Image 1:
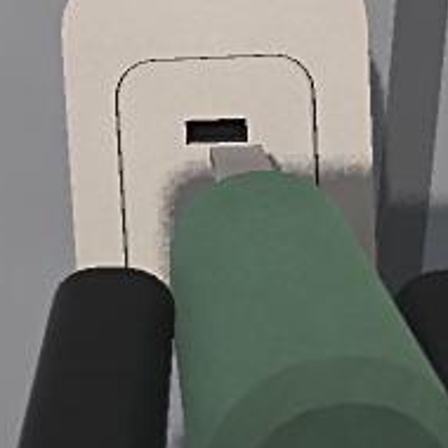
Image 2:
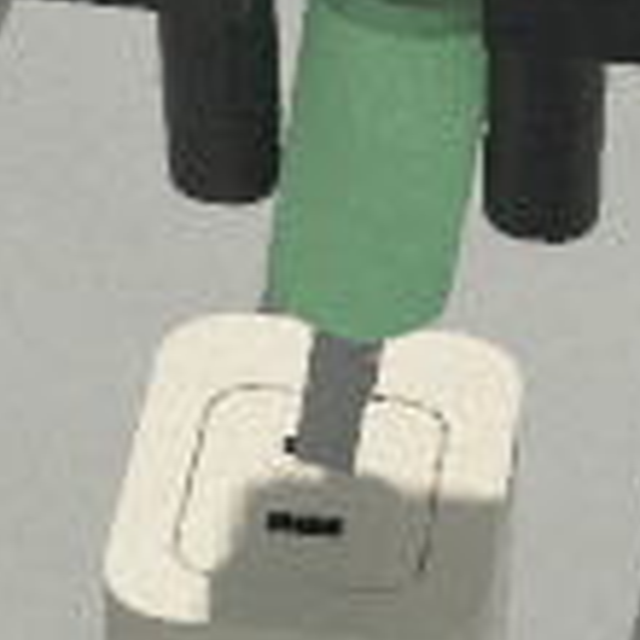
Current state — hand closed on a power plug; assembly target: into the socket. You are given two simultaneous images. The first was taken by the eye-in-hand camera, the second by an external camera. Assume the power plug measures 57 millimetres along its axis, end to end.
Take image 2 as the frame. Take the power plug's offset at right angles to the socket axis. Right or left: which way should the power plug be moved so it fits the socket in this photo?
left
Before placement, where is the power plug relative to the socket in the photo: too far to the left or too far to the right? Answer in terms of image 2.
It's too far to the right.
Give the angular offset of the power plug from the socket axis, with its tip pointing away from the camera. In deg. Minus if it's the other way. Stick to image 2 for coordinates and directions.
0.7
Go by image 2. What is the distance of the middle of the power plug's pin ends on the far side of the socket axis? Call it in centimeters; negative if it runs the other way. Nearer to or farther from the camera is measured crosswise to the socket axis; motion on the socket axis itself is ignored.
-0.02
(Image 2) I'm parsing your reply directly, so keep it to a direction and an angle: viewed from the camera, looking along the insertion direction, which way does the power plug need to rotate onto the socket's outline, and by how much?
counterclockwise 2.6°
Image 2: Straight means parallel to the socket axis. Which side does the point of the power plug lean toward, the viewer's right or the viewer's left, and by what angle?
The viewer's left, 6.5°
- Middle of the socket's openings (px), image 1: (219, 178)
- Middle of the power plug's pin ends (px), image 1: (235, 202)
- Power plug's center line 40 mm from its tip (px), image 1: (296, 390)
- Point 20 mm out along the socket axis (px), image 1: (217, 245)
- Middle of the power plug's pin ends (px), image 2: (333, 427)
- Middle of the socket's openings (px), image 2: (312, 486)
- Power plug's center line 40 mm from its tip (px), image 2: (389, 104)
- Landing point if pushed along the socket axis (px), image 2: (332, 488)
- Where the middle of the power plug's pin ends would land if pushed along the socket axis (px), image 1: (234, 178)
